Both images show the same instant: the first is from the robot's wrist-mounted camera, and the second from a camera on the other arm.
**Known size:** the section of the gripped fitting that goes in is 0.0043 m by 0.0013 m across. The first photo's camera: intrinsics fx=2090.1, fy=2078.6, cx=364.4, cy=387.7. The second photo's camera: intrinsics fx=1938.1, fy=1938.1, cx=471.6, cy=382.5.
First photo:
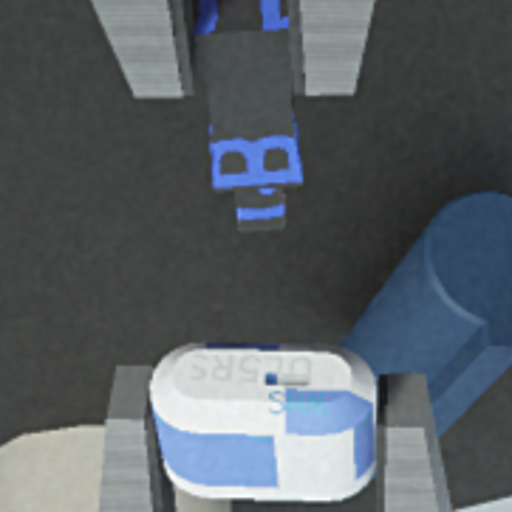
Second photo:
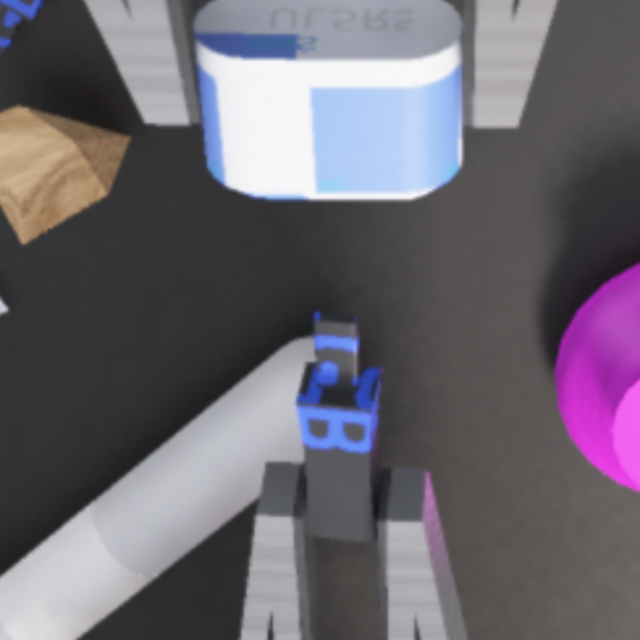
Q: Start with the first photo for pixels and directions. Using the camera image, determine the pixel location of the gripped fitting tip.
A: (262, 225)
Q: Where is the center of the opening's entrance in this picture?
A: (286, 379)
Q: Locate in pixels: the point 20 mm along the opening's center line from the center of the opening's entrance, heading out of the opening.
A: (276, 265)
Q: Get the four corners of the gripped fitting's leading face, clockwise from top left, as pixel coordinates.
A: (238, 221), (285, 217), (286, 229), (239, 232)
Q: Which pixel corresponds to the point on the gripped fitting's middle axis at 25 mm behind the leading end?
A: (245, 42)
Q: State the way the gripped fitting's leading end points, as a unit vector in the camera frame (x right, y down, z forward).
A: [0.01, 0.52, 0.85]
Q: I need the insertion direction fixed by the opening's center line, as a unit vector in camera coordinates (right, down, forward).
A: [0.01, 0.51, 0.86]
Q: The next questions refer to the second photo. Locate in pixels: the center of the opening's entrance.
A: (307, 179)
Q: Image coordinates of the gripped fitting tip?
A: (335, 318)
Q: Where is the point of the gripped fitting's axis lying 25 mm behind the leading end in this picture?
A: (343, 489)
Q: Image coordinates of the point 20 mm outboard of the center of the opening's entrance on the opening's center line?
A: (316, 344)
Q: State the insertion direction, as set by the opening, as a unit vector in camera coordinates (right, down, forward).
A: [0.01, -0.72, -0.69]
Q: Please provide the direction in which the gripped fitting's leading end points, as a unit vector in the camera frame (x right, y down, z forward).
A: [0.01, -0.71, -0.70]
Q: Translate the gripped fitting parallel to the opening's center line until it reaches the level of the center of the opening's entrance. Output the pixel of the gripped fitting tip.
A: (327, 151)
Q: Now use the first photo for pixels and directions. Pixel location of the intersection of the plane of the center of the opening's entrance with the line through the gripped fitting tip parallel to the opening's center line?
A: (273, 343)
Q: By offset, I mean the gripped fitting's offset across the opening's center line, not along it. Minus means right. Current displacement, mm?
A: 1 mm
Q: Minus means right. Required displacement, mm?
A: -1 mm
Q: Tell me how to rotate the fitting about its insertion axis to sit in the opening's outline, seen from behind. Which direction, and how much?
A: Clockwise, 7.4 degrees
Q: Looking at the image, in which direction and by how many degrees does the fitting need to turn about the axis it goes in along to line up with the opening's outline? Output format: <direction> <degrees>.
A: clockwise 7.4
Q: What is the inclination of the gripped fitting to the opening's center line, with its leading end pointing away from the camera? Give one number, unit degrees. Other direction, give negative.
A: -0.8
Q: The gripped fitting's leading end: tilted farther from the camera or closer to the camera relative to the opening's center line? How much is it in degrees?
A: Closer, 0.8°
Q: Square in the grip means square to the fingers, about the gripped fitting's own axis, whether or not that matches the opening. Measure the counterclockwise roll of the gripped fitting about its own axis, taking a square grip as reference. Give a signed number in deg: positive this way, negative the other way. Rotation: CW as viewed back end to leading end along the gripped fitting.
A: 4.6
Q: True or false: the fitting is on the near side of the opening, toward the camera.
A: False
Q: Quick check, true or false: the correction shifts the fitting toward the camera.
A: True
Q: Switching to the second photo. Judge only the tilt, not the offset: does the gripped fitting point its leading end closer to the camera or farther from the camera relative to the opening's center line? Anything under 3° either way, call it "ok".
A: ok
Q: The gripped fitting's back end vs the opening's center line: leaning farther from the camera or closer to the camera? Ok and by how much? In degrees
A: Farther, 0.8°
